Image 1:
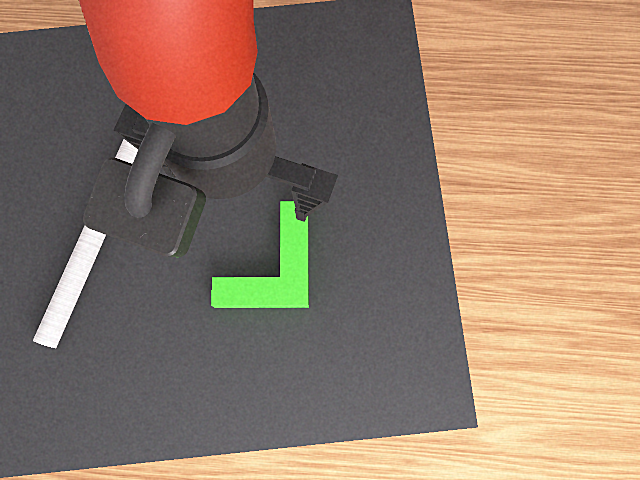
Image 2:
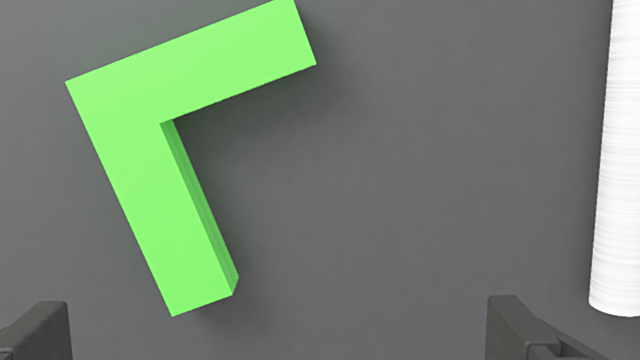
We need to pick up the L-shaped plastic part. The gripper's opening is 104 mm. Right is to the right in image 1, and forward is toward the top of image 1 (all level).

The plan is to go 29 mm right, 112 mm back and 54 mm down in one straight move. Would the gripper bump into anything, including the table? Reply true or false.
false
